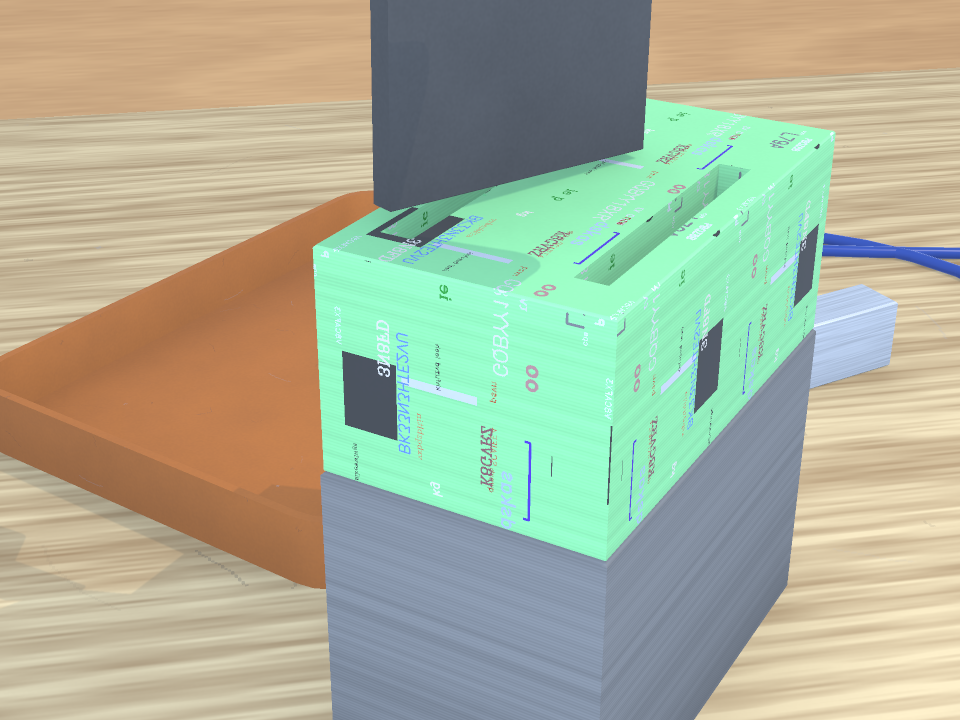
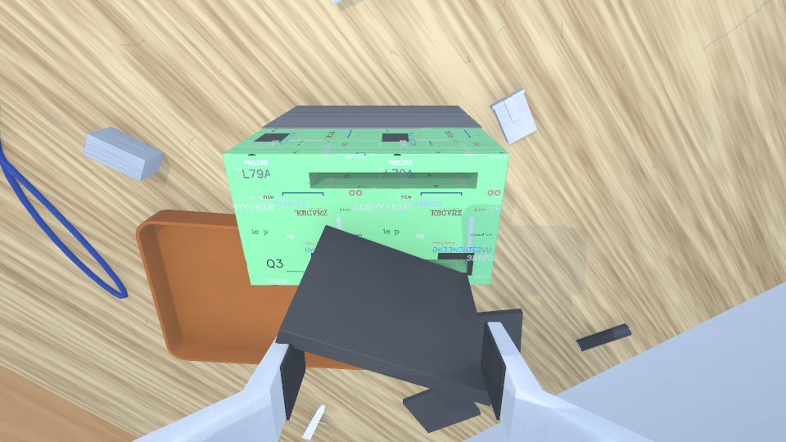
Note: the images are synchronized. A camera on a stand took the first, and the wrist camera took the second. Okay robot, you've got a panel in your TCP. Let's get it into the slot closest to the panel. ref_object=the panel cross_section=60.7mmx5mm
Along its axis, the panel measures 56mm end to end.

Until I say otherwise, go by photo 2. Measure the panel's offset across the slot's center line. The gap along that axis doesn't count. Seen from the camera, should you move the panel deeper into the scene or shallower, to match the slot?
Deeper
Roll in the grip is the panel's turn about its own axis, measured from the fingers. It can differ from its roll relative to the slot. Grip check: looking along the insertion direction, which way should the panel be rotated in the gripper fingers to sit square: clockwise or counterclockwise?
Counterclockwise
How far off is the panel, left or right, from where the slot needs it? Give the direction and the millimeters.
1.2 mm right
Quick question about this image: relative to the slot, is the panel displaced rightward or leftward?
It's displaced rightward.
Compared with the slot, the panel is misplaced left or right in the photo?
Right
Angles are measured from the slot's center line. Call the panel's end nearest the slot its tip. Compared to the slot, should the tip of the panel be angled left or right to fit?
Left.
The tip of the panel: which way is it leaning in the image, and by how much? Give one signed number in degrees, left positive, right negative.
-2.2°
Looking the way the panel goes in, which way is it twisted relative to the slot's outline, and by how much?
Clockwise, 21.2°
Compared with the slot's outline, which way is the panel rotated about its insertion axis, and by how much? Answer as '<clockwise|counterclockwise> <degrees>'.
clockwise 21.2
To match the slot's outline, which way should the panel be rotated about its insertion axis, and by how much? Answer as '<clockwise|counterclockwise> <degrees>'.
counterclockwise 21.2
